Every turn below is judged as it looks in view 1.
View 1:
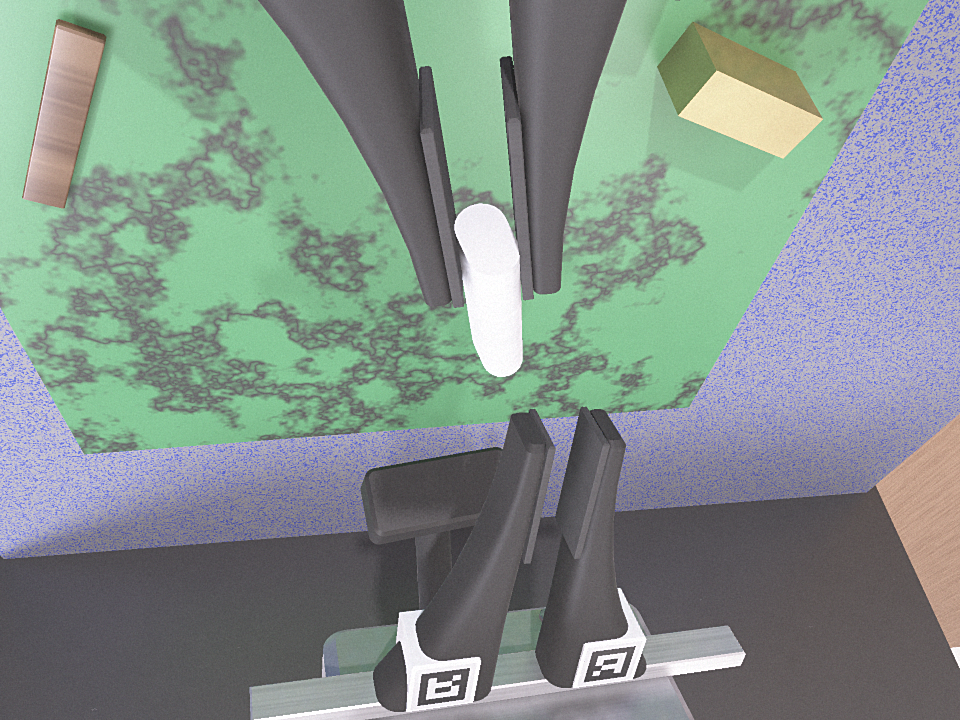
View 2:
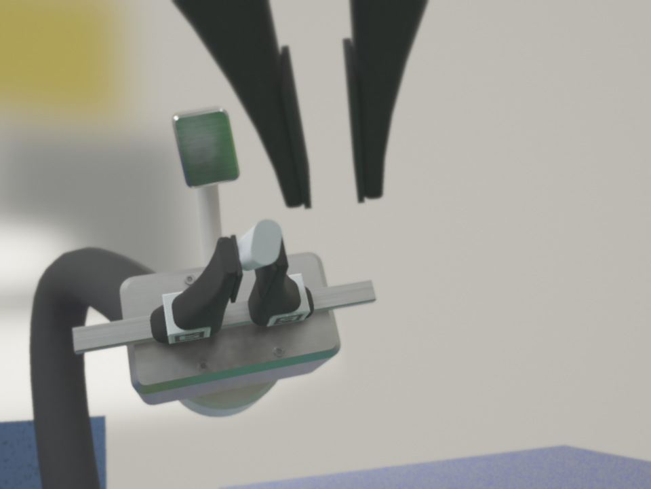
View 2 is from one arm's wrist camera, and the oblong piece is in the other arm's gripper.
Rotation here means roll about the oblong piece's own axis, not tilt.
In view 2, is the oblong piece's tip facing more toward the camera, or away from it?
Toward
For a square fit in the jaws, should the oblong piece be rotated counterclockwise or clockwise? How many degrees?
Clockwise, 18 degrees
